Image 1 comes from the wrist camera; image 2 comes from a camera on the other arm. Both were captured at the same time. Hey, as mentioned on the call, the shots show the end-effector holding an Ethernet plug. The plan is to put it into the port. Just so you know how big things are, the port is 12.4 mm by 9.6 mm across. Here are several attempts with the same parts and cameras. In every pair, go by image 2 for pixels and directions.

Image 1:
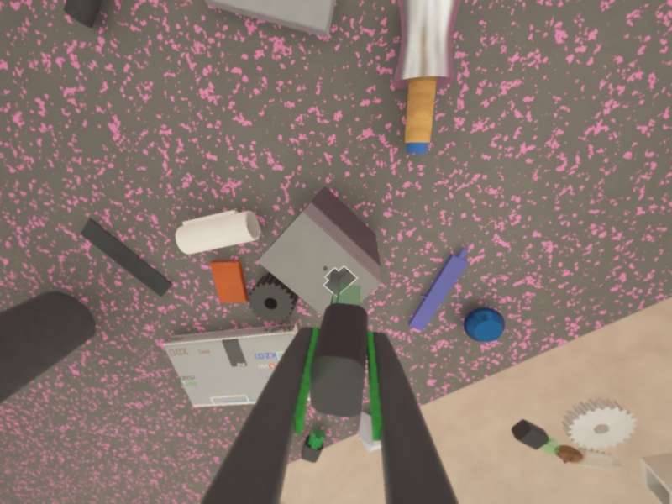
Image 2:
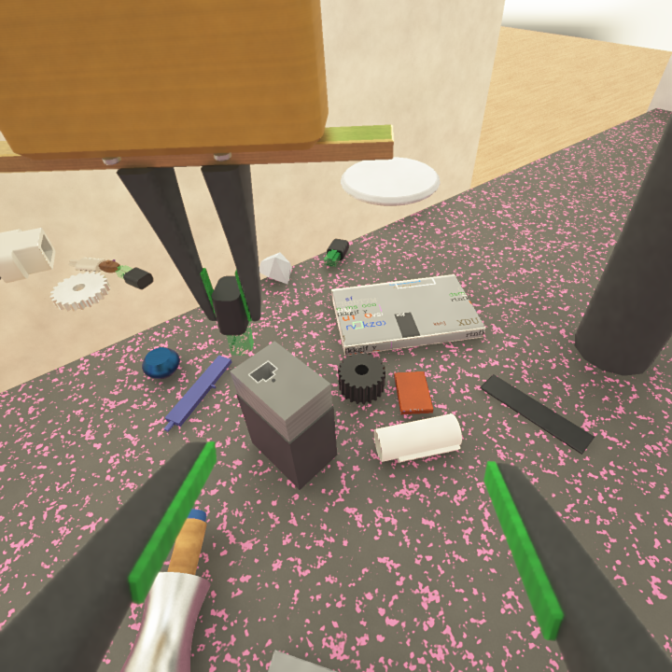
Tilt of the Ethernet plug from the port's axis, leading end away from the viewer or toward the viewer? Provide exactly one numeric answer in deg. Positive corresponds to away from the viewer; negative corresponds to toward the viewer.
0
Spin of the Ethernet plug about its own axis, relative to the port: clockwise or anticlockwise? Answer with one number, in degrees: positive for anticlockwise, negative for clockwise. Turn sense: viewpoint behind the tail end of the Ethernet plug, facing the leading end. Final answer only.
41
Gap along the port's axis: 2.64 cm

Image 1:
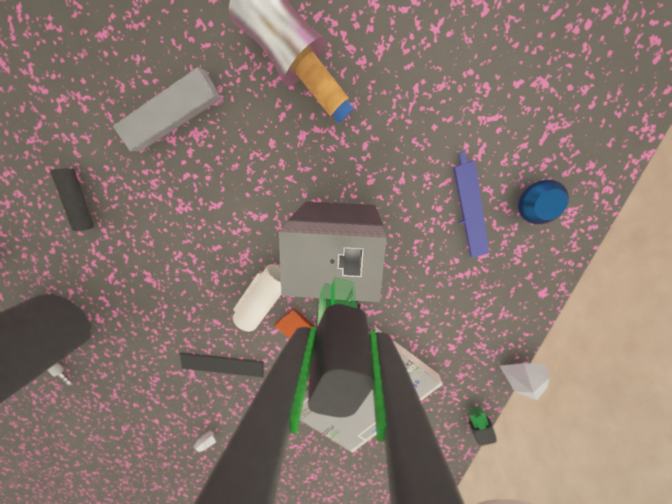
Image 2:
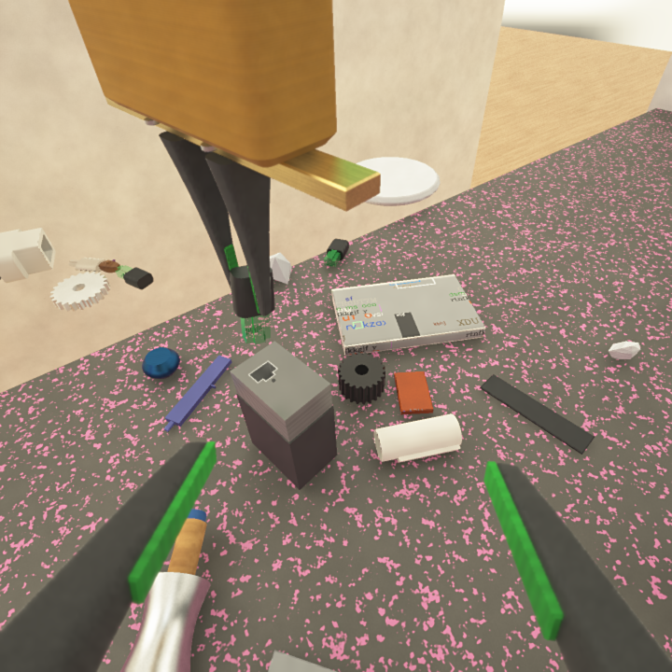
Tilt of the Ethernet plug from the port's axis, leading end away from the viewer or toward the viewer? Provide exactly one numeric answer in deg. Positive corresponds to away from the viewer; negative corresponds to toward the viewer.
-9
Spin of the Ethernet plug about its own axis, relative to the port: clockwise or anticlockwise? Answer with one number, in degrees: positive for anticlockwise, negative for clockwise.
-18
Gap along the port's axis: 2.96 cm

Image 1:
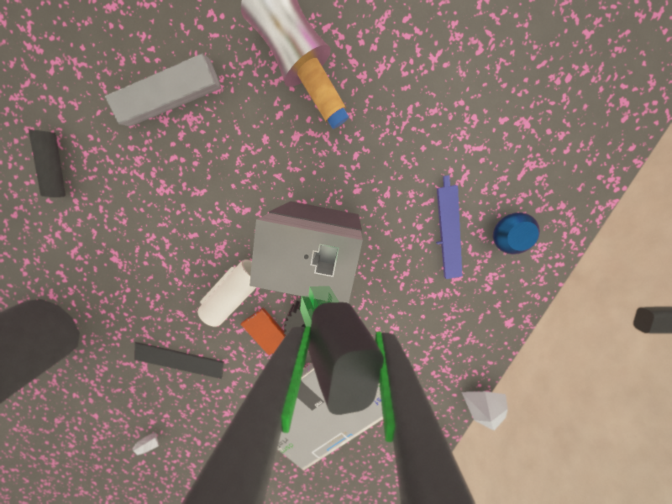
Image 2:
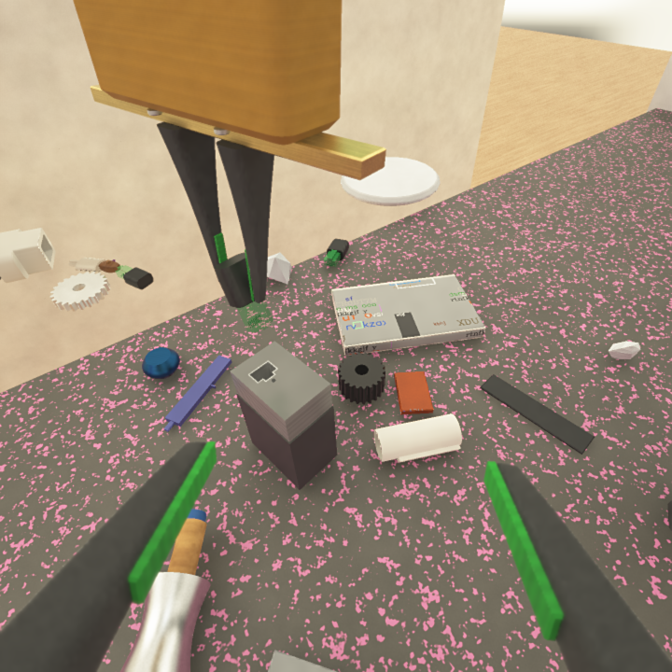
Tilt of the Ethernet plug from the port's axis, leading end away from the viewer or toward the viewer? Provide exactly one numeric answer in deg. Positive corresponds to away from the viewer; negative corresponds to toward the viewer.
-18
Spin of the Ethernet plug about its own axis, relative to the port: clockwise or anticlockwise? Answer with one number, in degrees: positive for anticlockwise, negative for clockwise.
3
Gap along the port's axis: 2.94 cm
